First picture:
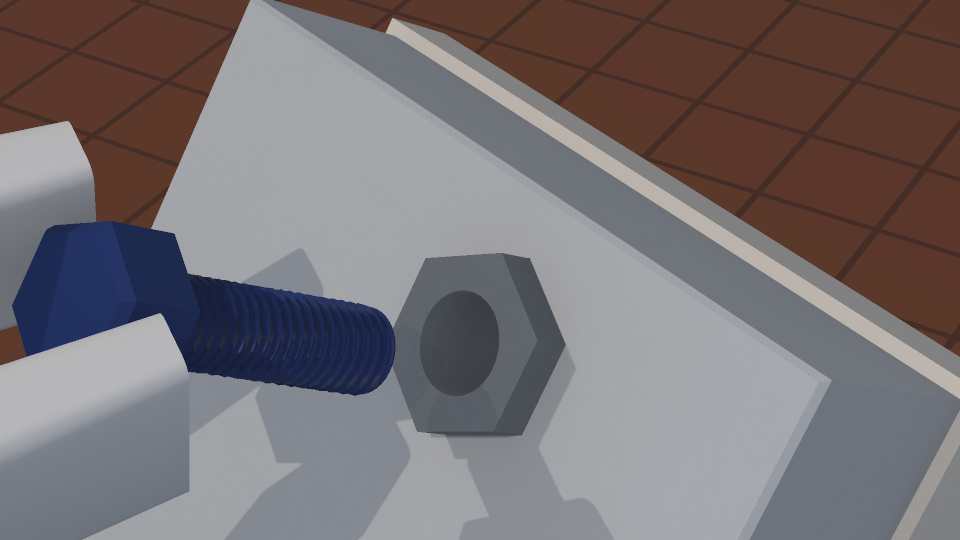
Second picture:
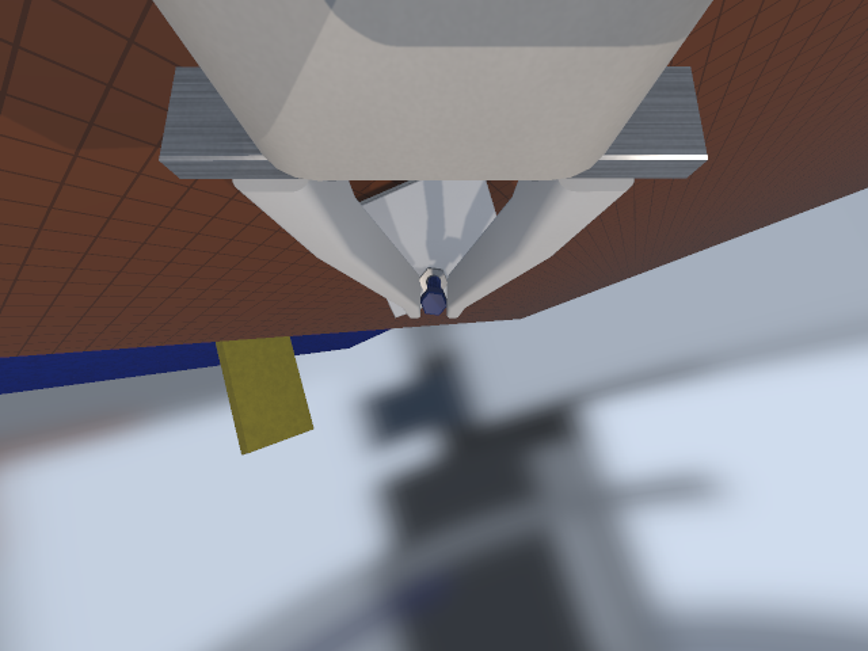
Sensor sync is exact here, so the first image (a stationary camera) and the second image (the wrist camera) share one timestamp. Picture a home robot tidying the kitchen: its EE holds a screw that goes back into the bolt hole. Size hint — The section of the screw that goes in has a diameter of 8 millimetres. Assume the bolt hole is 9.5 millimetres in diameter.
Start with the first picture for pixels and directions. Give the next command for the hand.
Move the screw 1.9 mm up in the image and 2.4 mm towards the camera. Then push it straight in.
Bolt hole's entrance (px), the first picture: (458, 343)
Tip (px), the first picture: (364, 350)
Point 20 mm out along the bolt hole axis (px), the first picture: (298, 318)
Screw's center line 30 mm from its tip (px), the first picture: (99, 308)
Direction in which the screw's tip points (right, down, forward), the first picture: [0.64, 0.13, 0.76]
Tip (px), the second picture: (434, 282)
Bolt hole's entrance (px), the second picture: (433, 282)
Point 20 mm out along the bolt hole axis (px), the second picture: (433, 293)
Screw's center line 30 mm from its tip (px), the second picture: (433, 301)
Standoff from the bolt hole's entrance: 9.3 mm
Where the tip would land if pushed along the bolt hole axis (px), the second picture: (434, 277)
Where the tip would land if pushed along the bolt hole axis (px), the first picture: (436, 360)
